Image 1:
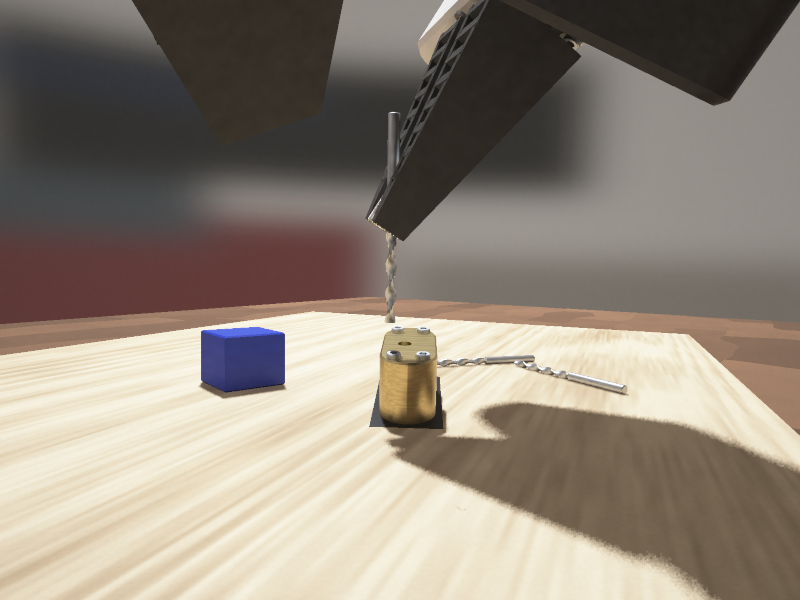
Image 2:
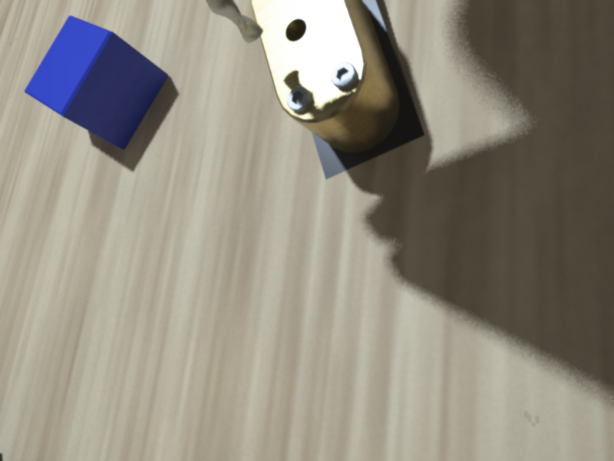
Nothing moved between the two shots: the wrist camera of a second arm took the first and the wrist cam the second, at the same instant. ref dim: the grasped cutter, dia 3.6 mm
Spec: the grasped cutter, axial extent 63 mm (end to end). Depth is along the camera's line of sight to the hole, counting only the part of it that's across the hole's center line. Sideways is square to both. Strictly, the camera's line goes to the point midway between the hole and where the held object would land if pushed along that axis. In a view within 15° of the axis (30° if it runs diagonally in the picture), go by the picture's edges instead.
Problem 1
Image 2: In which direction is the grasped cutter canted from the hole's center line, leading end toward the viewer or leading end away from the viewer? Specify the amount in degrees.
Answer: Toward, 2 degrees

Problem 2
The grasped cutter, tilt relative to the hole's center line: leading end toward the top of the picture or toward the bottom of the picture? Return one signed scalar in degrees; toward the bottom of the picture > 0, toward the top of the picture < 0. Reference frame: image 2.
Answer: 1

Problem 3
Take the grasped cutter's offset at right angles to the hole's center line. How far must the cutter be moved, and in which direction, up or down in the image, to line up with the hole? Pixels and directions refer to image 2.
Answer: 5.5 mm up
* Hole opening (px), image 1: [404, 343]
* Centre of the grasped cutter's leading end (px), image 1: [390, 322]
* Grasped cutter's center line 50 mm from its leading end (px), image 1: [393, 158]
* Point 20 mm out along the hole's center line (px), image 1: [405, 283]
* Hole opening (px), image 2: [295, 30]
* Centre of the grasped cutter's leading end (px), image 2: [255, 36]
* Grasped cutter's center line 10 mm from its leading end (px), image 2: [220, 2]
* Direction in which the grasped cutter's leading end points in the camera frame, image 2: [0.45, 0.18, 0.87]
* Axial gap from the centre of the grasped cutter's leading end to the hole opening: 7.8 mm
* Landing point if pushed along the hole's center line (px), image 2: [278, 56]
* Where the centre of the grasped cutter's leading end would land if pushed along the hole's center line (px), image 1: [389, 346]

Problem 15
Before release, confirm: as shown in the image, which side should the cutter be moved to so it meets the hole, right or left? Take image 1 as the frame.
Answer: Right

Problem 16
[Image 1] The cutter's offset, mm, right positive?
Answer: -4.8 mm
